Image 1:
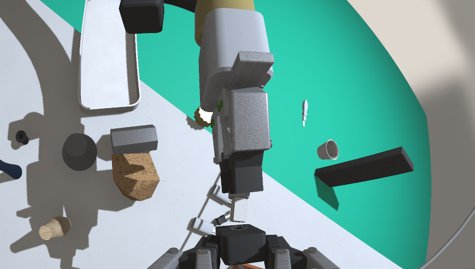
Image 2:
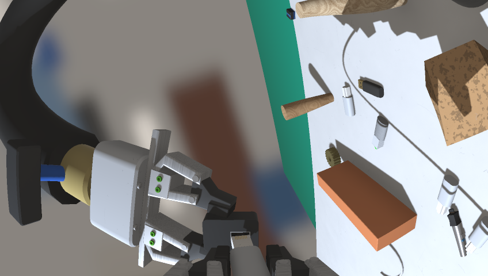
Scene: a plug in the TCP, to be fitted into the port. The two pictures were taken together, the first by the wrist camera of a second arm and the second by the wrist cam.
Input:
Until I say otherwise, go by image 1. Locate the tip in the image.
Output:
[236, 221]

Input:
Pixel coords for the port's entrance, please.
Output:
[237, 227]

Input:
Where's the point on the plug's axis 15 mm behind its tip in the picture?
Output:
[238, 198]

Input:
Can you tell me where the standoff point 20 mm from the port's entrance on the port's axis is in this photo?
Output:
[235, 196]

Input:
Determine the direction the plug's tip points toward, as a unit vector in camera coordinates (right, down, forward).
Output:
[-0.08, 0.91, -0.42]

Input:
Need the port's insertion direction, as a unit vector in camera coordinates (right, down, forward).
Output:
[0.05, 0.97, -0.22]

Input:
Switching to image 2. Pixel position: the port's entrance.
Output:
[240, 237]

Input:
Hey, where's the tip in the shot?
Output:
[240, 239]

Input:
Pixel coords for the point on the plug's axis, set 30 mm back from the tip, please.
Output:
[249, 270]

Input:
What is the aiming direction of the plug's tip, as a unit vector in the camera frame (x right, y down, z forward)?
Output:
[-0.18, -0.19, 0.96]

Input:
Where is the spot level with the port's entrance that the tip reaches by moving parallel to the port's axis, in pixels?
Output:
[240, 237]

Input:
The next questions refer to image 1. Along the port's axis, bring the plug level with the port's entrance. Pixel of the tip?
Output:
[237, 227]

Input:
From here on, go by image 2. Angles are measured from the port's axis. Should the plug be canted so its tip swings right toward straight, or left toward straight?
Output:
Right

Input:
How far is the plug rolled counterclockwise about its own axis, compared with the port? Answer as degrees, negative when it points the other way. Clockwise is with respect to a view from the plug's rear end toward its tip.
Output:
0.0

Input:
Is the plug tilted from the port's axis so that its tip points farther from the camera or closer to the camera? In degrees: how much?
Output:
Closer, 9.7°

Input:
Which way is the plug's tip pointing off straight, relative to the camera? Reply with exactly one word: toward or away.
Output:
toward

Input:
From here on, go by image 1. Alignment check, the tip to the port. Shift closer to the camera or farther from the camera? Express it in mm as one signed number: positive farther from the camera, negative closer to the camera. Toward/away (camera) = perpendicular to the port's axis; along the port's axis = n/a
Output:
0.0

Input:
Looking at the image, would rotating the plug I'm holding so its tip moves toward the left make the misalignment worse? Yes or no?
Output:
Yes

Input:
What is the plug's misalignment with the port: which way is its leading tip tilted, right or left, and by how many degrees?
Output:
Left, 7.6 degrees
